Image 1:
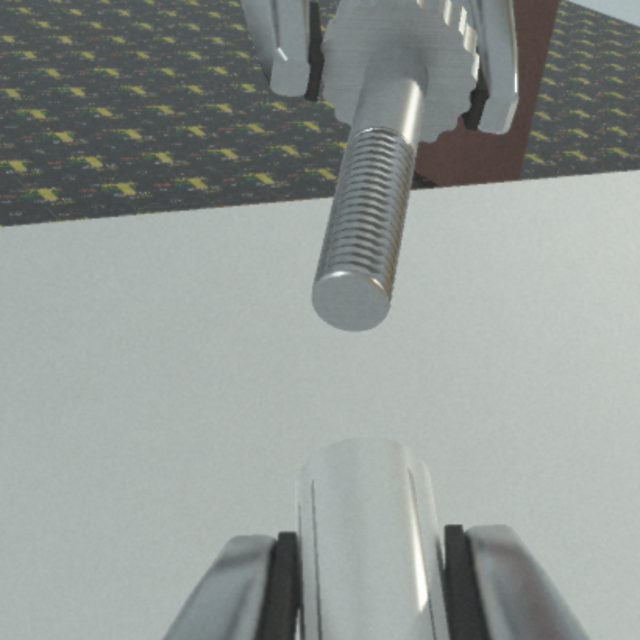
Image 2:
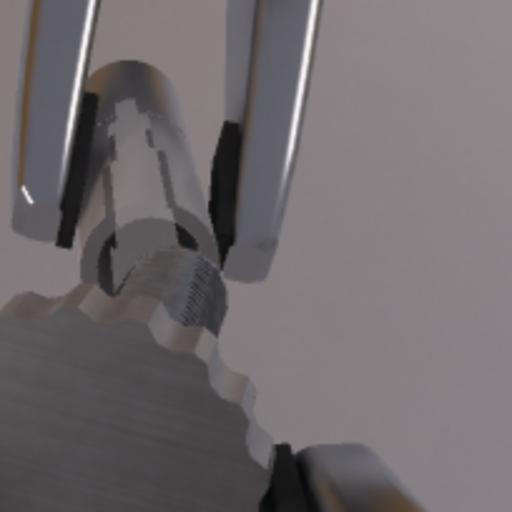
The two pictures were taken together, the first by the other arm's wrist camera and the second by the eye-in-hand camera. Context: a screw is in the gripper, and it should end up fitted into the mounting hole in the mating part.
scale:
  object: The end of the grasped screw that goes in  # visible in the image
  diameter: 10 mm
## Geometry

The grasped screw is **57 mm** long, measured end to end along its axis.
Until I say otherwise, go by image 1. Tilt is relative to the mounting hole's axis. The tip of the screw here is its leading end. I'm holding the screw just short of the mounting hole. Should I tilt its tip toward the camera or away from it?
Toward the camera.
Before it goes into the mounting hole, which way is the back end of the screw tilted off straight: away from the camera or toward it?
The back end is tilted 6° toward the camera.
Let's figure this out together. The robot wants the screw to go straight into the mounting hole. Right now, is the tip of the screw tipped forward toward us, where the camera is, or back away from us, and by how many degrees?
Back away from us, 6 degrees.
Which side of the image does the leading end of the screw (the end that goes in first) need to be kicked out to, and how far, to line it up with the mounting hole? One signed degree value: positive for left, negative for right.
-12°
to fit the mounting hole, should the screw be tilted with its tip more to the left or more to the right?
right
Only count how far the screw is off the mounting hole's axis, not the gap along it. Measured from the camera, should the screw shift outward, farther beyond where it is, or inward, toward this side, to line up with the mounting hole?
Outward
